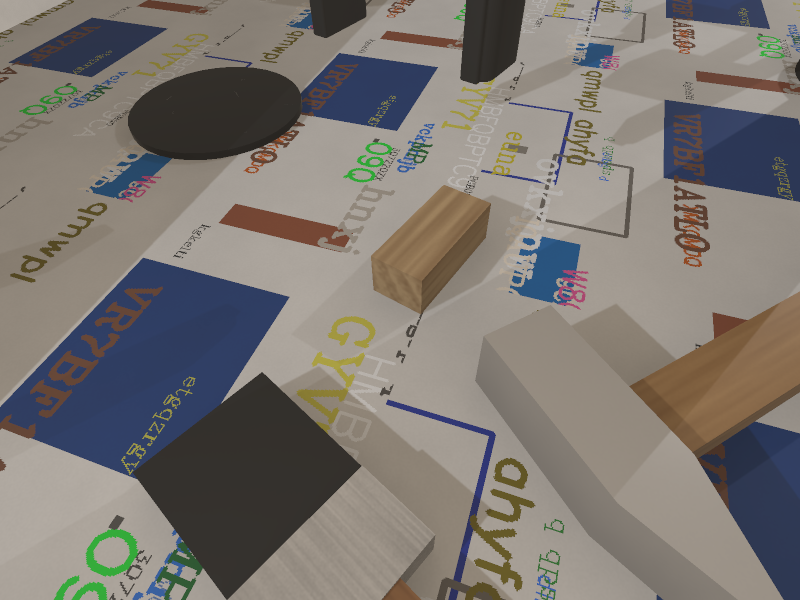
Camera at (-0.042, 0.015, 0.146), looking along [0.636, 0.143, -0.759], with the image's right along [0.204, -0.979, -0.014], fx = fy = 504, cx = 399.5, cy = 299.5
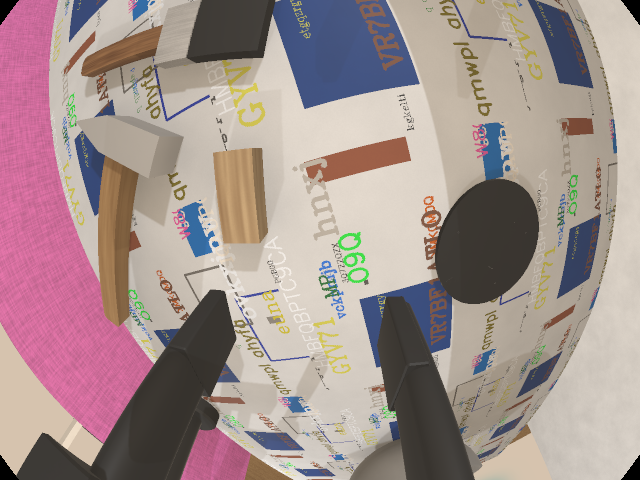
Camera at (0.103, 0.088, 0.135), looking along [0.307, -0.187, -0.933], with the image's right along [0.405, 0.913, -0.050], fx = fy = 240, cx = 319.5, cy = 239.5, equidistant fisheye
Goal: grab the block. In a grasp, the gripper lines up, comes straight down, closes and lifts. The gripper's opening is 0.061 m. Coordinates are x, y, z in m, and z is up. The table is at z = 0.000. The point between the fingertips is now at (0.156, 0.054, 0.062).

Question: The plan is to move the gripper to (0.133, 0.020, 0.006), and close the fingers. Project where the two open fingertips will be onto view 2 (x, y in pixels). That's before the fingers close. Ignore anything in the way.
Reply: (205, 247) and (297, 249)

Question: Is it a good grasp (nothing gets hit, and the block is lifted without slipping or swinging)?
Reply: Yes.

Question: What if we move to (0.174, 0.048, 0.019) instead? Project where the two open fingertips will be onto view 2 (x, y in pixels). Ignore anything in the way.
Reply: (266, 296) and (369, 299)

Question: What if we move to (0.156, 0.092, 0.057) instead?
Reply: (315, 283) and (462, 281)
